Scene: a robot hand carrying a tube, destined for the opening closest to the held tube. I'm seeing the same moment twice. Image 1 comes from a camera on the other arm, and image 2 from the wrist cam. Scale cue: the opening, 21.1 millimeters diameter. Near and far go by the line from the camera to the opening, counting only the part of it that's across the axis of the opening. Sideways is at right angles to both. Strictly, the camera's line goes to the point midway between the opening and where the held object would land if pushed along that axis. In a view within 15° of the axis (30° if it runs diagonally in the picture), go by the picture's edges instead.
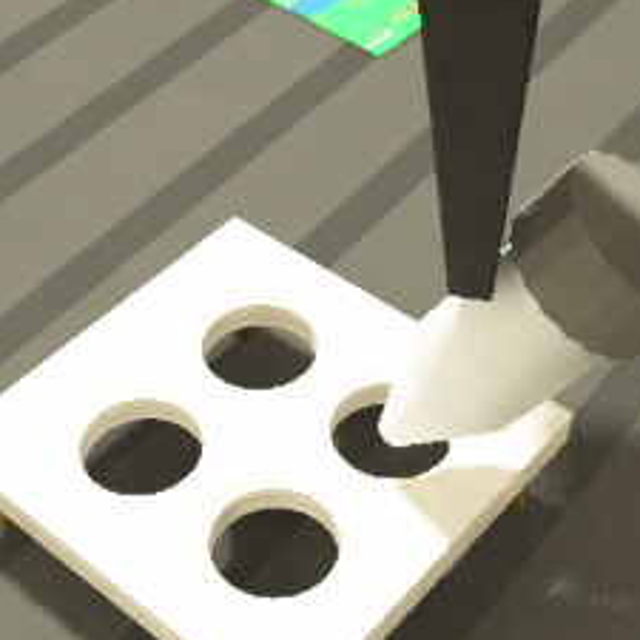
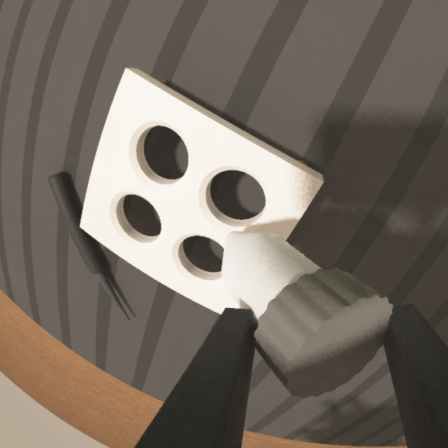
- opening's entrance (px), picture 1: [391, 422]
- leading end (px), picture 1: [392, 431]
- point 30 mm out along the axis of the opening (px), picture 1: [402, 294]
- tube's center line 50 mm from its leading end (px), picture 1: [622, 248]
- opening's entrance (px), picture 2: [233, 201]
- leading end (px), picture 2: [232, 238]
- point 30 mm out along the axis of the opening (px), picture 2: [207, 250]
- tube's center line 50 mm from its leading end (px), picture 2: [332, 340]
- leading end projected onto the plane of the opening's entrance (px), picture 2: [238, 225]
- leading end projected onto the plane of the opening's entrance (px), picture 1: [389, 464]

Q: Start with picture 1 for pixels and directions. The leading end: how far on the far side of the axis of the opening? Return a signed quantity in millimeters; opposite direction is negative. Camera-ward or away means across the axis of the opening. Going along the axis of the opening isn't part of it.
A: -9.0

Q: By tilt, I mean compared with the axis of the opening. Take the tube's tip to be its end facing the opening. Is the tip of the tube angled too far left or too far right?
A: Too far left

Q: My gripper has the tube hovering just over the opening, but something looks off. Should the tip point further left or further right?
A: Further right.

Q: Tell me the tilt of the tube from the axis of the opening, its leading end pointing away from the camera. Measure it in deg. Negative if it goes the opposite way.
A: 0

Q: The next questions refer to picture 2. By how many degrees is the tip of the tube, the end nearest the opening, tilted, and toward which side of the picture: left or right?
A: 28° to the left

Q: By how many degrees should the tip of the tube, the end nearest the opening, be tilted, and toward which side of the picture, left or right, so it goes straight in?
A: 28° to the right
